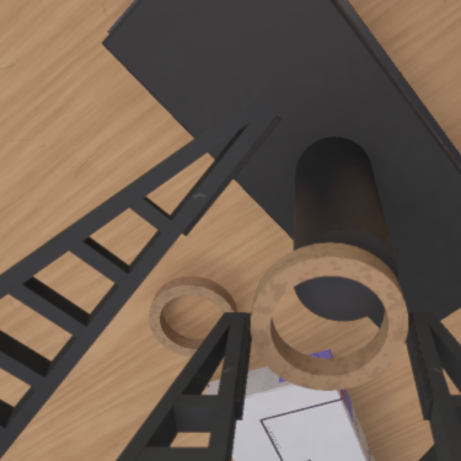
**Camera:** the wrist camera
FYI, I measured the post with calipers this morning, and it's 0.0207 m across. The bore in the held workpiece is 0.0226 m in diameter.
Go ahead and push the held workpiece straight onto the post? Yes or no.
No. Tilt the held workpiece's rear end 2° farther from the camera, pivoting on its leading end. Shift the held workpiece 3.9 mm right and 6.2 mm closer to the camera. Then guide it straight on.
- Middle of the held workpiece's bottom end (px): (328, 311)
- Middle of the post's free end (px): (345, 277)
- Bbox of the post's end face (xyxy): [292, 229, 397, 321]
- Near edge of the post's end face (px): (341, 229)
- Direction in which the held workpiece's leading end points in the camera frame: [0.00, -0.55, 0.84]
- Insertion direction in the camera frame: [0.00, -0.58, 0.81]
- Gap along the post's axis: 2.2 mm
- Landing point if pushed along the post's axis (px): (327, 305)
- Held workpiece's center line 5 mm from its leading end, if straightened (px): (329, 326)
